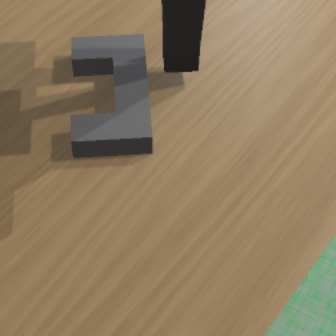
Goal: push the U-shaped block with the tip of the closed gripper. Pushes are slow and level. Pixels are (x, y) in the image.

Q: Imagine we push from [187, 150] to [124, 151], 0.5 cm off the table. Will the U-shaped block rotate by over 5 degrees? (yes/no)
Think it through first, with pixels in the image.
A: In the image, it goes mostly left.
The center of mass is at [117, 92].
The push's line passes below the center of mass.
Pushing left, below the center of mass, turns it clockwise.
Answer: yes
